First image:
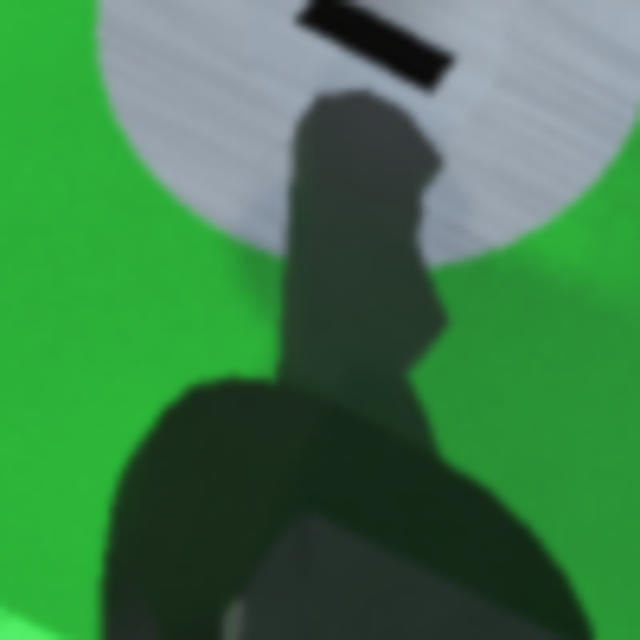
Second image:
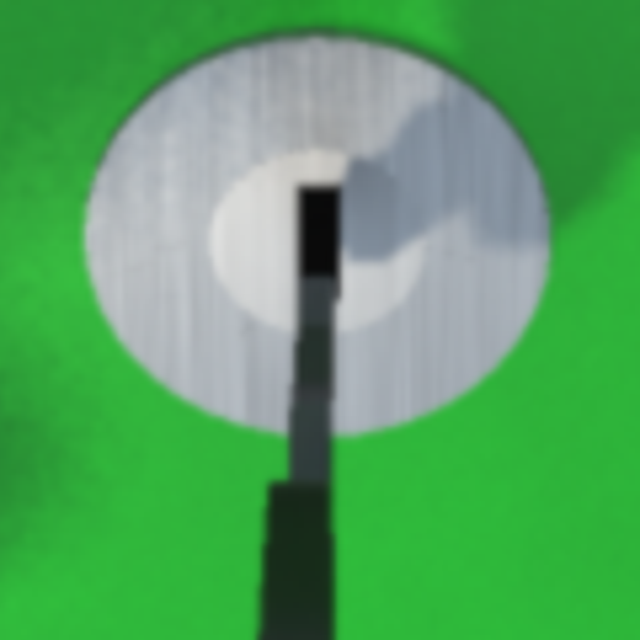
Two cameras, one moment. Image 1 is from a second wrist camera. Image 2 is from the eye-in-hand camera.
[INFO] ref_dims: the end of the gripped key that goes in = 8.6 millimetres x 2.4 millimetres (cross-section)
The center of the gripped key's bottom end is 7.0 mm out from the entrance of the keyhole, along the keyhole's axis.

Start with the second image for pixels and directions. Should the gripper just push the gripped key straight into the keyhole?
Yes. It's lined up and straight, so slide it straight in.
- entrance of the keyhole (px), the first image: (376, 39)
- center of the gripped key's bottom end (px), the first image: (374, 114)
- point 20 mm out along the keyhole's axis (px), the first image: (368, 261)
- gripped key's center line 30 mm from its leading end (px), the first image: (362, 493)
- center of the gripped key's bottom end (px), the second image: (317, 301)
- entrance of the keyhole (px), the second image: (317, 243)
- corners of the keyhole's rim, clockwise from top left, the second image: (294, 184), (340, 184), (340, 300), (296, 300)
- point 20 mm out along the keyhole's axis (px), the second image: (311, 428)
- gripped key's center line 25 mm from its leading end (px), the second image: (305, 559)
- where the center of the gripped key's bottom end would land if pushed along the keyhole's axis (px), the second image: (319, 241)
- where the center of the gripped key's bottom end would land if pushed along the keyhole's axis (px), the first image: (377, 41)
